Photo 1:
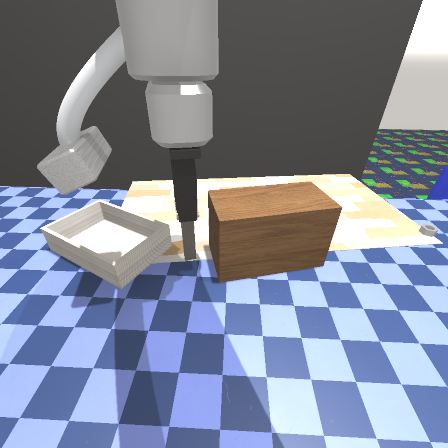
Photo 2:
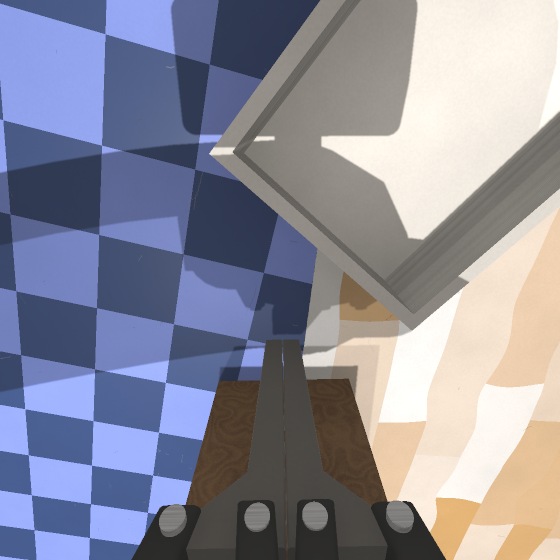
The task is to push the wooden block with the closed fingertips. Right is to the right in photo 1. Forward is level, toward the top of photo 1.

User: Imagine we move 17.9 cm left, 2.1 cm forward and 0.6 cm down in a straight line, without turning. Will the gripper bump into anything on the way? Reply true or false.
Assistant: true
